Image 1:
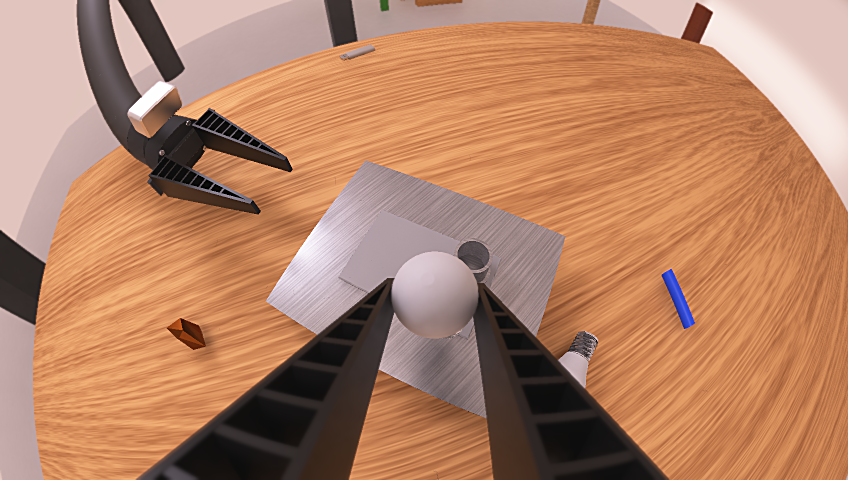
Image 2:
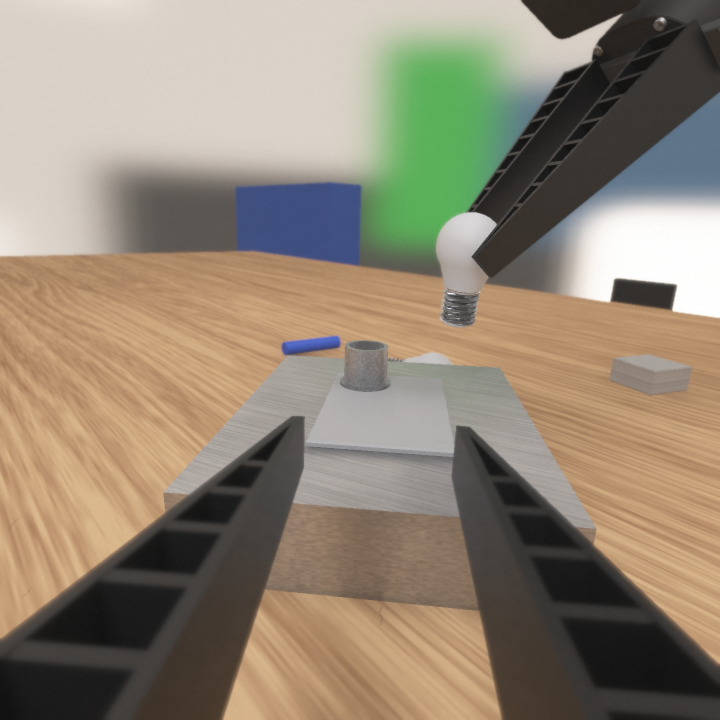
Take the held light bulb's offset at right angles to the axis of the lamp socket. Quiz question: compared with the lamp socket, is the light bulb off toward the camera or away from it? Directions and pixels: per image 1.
Toward it

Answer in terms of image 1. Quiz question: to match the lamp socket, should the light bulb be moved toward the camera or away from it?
Away from it

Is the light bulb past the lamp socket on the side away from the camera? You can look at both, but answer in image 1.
No

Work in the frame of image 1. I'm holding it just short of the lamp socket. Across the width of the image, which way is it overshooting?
To the left.

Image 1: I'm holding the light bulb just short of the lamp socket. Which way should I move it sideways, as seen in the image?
Right.

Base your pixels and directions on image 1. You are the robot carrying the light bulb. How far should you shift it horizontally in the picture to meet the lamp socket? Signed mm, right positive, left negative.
+4 mm

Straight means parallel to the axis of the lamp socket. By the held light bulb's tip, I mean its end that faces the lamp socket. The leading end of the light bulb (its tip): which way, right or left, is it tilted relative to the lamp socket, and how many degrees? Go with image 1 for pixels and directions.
Right, 9°
